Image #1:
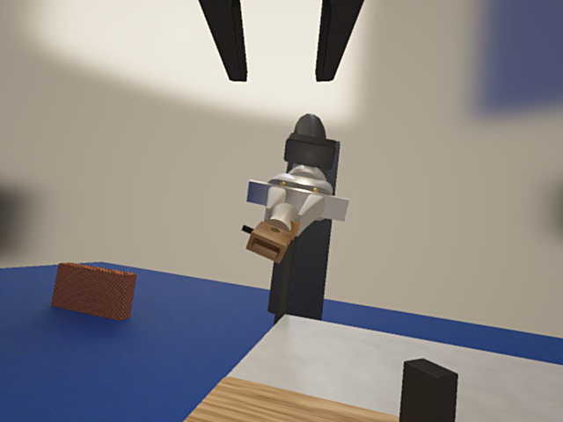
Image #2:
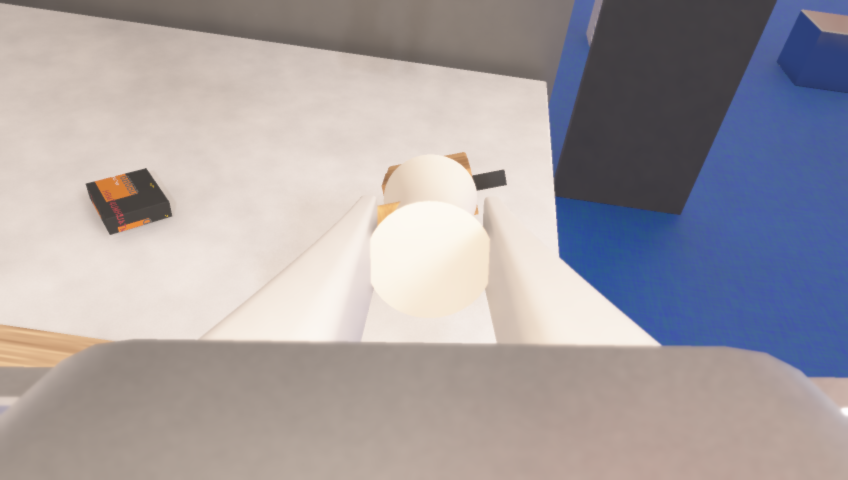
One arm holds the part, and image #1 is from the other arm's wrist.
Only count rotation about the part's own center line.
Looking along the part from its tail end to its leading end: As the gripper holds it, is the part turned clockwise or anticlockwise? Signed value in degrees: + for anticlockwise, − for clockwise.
12
